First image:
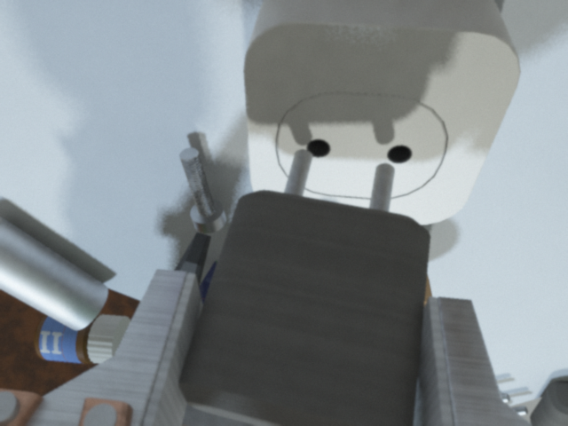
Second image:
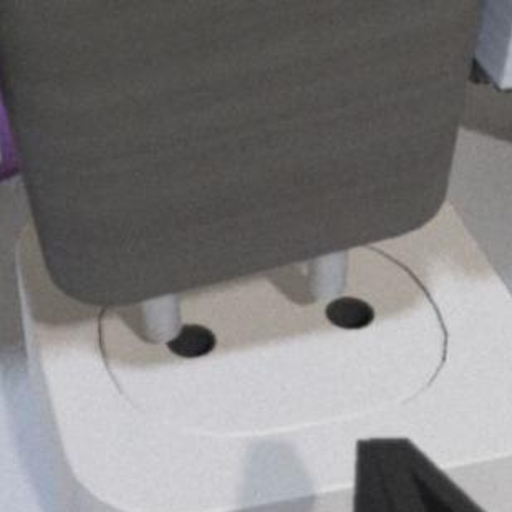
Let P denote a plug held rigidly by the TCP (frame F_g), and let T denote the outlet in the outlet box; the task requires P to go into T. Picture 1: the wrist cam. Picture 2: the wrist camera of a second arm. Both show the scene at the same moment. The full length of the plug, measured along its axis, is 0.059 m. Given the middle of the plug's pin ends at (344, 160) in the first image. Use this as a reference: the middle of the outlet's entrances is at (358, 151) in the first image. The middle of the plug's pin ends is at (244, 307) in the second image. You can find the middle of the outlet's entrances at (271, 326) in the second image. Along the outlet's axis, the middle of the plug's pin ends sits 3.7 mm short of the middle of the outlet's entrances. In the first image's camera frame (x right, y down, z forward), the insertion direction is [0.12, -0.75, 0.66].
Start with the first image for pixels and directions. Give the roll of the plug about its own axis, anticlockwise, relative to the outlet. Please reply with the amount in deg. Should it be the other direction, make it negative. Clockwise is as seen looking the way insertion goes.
0

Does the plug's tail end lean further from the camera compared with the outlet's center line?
Yes

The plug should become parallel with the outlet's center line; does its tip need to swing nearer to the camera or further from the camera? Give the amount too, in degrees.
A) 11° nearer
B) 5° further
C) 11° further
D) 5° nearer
C

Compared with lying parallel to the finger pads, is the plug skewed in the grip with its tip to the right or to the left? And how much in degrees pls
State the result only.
Right, 7°

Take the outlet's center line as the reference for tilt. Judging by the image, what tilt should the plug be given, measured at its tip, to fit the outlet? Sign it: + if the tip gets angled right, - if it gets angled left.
-8°

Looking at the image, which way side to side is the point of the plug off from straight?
Right

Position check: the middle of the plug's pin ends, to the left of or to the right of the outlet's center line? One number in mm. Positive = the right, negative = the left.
-3.3
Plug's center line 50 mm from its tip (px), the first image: (297, 379)
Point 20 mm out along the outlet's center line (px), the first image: (358, 214)
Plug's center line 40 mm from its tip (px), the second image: (236, 33)
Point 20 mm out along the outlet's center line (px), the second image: (282, 183)
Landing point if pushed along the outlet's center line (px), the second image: (243, 331)
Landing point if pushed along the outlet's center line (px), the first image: (344, 150)
